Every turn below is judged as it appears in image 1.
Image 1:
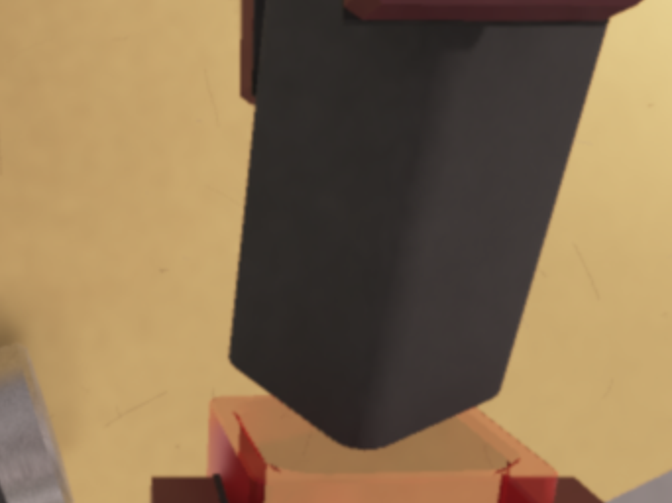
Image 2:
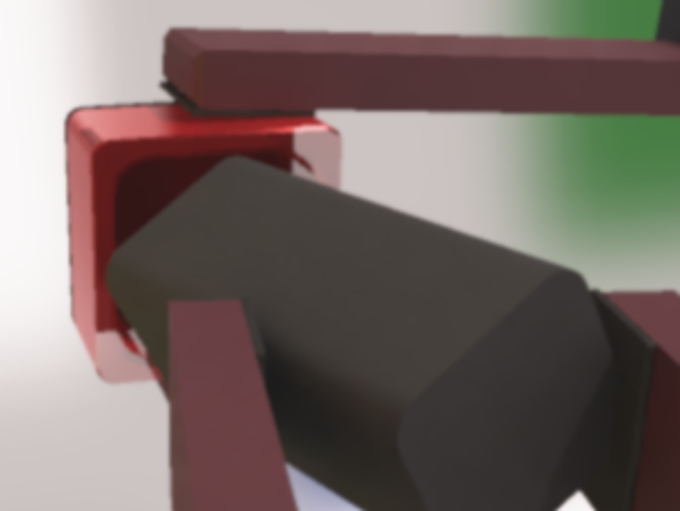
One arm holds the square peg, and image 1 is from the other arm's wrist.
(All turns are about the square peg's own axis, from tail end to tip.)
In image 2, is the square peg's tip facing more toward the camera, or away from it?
Away

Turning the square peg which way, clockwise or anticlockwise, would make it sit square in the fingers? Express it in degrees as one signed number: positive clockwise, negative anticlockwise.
30

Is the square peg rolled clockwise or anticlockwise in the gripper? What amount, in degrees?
30° anticlockwise
